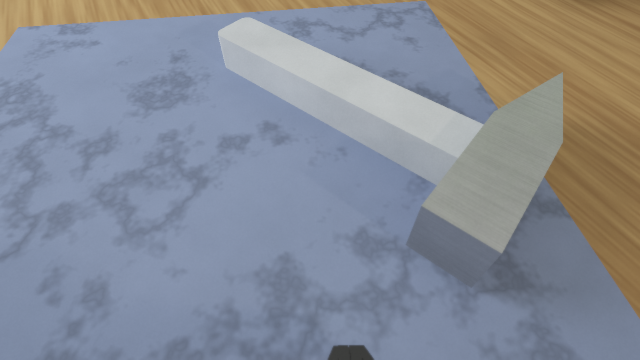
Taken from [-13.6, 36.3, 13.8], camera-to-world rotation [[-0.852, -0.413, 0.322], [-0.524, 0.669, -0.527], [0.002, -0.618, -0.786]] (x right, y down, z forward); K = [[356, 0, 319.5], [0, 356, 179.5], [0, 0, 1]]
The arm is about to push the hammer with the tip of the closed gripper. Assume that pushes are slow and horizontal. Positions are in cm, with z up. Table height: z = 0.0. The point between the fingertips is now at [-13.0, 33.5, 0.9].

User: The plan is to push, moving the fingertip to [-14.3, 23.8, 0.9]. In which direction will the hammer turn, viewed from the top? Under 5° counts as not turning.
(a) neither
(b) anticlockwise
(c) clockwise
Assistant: a
